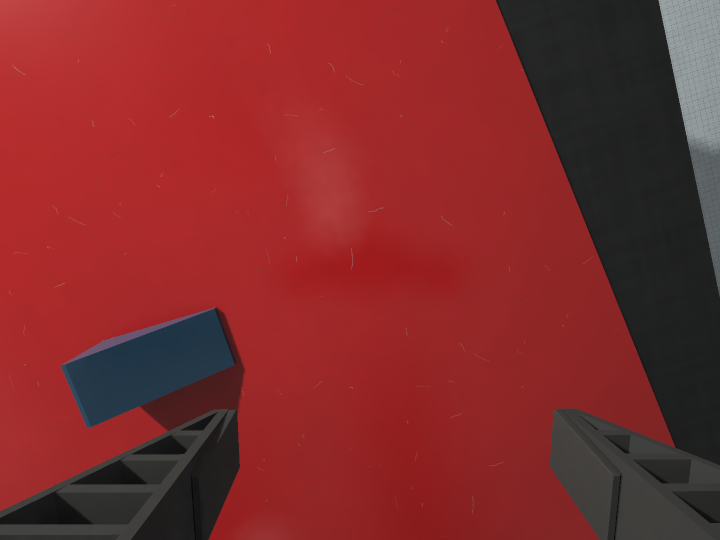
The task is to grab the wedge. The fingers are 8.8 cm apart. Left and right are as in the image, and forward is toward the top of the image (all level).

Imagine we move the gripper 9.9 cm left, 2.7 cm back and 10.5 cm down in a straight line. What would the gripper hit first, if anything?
The wedge
